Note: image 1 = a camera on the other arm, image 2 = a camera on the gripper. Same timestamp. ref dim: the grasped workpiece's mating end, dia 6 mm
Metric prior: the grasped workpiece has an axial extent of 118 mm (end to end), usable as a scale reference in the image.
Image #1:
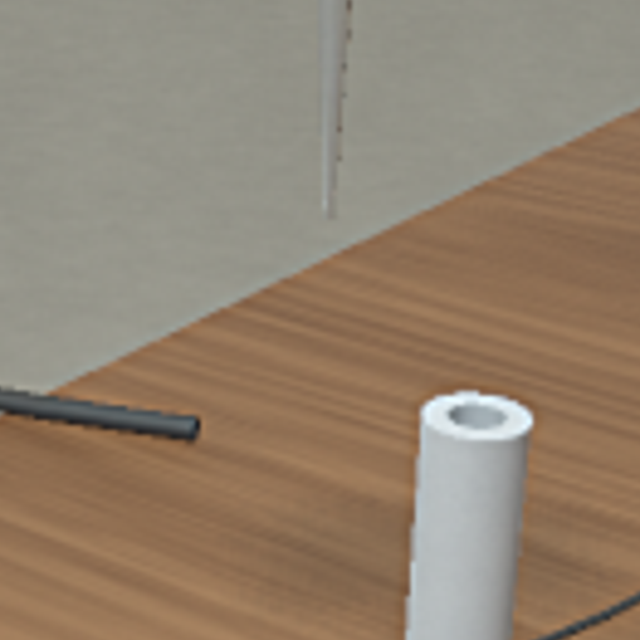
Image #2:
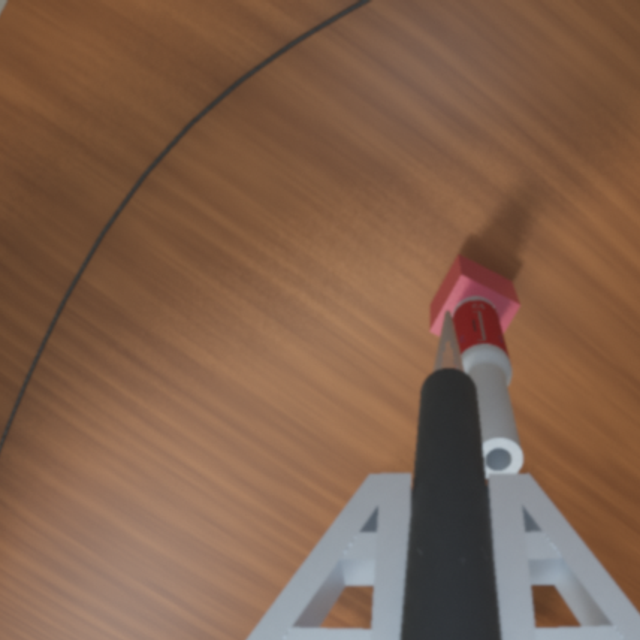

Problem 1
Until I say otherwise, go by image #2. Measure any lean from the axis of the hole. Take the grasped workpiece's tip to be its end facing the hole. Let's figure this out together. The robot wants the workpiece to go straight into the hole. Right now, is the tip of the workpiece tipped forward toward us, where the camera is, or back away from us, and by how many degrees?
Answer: Back away from us, 4 degrees.
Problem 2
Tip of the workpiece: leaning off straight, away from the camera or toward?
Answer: Away
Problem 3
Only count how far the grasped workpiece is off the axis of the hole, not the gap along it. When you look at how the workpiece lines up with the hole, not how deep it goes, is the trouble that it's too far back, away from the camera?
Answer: No
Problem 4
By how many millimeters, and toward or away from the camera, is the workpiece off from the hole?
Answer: 41 mm toward the camera.
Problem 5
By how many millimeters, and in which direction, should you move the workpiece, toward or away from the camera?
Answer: 41 mm away from the camera
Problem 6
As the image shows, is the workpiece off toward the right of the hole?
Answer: No
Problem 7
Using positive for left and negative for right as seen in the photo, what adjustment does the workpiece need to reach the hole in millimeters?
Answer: -7 mm
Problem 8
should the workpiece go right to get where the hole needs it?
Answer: yes
